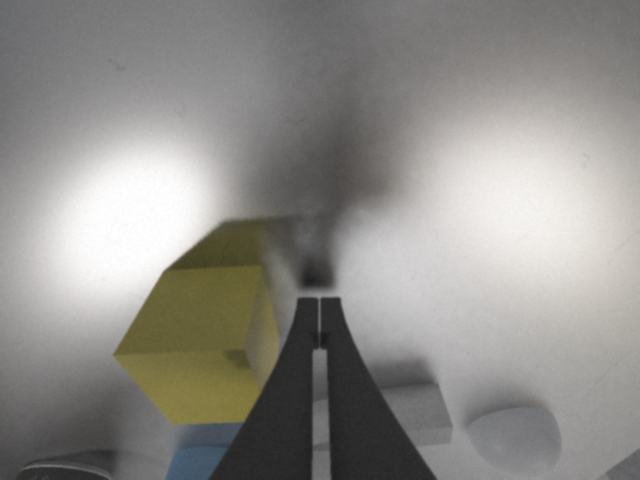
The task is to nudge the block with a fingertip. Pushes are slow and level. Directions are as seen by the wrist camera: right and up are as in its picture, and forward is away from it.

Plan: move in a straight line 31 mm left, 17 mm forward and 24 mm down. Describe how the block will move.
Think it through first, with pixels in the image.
The push goes from (319, 305) to (253, 348).
In the image, it goes mostly left.
The center of mass is at (216, 345). Projected to the push's height, it's at (224, 321).
The push's line passes below the center of mass.
Pushing left, below the center of mass, turns it clockwise.
Answer: It slides, and turns clockwise by about 35° (seen from above).
